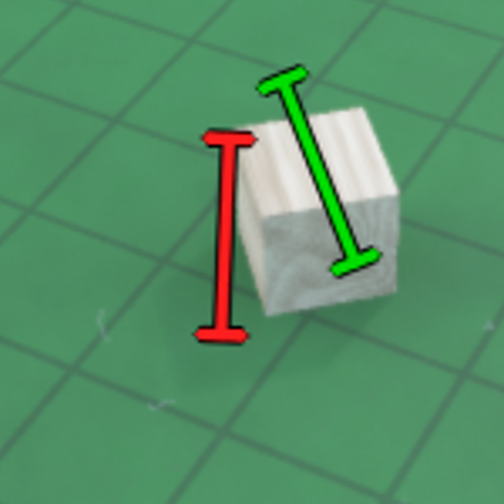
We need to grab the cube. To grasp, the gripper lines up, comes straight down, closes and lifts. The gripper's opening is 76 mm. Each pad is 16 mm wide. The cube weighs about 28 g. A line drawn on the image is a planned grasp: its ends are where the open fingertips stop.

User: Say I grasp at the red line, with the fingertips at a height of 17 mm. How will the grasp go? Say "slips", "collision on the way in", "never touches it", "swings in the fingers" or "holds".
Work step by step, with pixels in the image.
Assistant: Open fingertips: (221, 335) and (229, 138)
Way in: clear.
The fingers overlap it by 18 mm from their tips.
They meet a corner or a slope.
That's too steep for friction to hold.
Answer: slips
